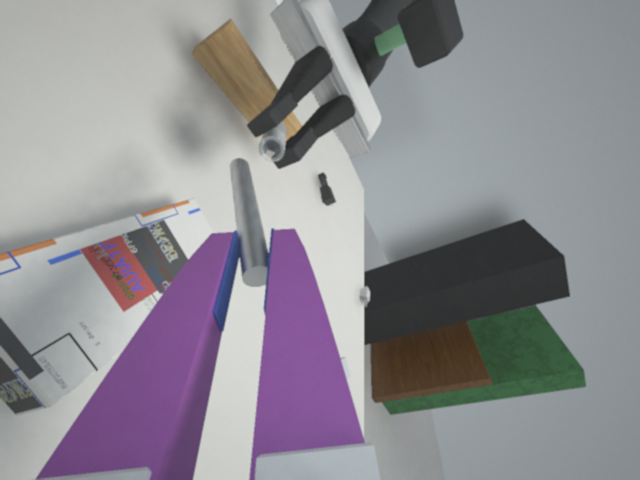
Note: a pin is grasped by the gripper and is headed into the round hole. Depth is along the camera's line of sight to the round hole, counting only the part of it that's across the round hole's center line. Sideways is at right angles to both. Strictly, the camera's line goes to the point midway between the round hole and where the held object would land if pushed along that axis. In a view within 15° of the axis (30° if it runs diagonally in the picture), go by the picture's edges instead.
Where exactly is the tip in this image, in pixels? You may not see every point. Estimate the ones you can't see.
(239, 167)
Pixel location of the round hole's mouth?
(271, 149)
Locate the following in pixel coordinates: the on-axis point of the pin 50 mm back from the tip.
(250, 234)
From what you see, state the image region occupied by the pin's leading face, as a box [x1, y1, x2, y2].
[229, 158, 249, 175]
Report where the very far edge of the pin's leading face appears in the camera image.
(236, 175)
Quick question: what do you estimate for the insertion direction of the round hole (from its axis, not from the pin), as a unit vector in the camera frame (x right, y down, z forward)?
[-0.09, -0.54, 0.83]
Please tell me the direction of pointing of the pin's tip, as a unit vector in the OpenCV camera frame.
[-0.29, -0.65, 0.71]
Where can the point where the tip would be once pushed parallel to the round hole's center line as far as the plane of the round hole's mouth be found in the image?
(247, 151)
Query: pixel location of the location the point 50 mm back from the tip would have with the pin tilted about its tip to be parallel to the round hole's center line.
(214, 217)
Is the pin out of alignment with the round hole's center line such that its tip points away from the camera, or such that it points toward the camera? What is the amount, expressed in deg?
Toward, 3°
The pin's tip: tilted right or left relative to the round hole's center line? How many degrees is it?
Left, 15°
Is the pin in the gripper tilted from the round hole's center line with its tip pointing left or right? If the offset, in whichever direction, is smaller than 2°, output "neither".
Left
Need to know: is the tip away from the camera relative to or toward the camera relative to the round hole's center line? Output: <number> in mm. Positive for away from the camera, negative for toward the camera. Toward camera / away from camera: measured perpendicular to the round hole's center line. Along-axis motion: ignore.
6.6
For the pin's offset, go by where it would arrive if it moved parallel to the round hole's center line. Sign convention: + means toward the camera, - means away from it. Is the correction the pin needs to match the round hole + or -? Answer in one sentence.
The correction is +.
